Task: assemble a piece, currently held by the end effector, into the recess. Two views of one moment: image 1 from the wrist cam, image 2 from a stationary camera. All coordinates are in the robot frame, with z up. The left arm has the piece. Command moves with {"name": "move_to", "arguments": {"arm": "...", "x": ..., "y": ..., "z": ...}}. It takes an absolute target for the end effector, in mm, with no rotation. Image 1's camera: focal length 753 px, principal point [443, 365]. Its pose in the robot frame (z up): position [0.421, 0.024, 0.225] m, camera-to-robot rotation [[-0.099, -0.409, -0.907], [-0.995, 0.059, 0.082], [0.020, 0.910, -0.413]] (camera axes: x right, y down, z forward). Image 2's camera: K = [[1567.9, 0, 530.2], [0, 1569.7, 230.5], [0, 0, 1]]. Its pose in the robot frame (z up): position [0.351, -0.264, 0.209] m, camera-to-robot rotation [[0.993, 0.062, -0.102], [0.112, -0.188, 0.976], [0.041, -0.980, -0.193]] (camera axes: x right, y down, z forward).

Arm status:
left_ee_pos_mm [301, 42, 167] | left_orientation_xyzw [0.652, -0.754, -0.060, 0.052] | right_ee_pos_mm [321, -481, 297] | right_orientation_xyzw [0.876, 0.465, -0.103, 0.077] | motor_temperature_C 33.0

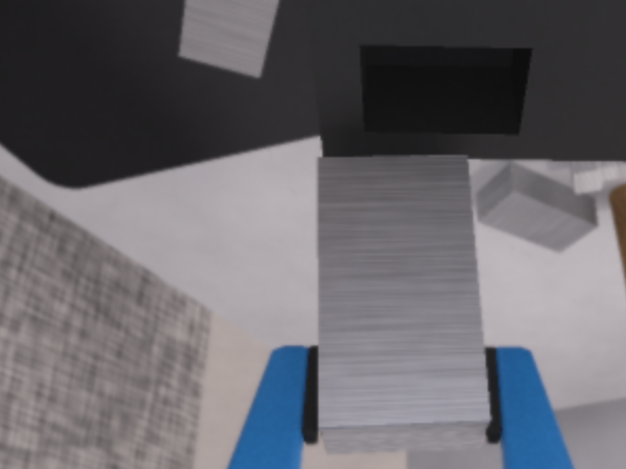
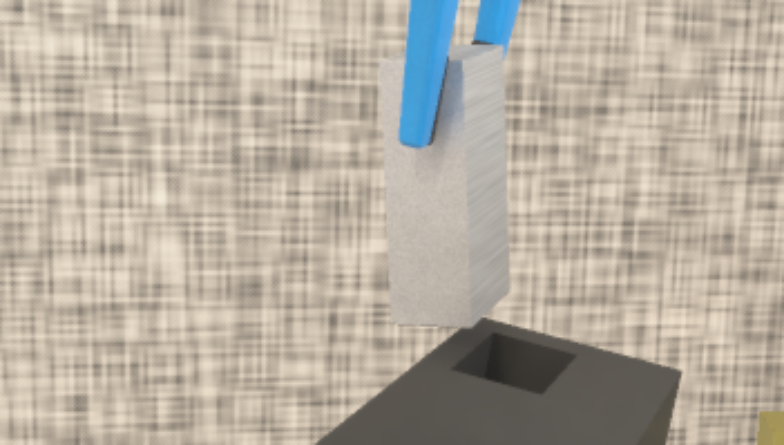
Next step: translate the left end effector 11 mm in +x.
{"name": "move_to", "arguments": {"arm": "left", "x": 312, "y": 42, "z": 167}}
